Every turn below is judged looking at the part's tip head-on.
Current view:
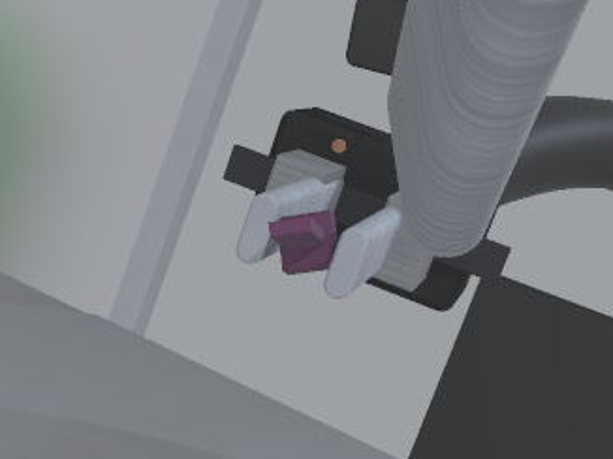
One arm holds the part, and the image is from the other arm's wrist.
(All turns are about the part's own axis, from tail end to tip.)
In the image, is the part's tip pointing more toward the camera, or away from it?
Toward
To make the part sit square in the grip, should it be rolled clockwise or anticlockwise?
Clockwise
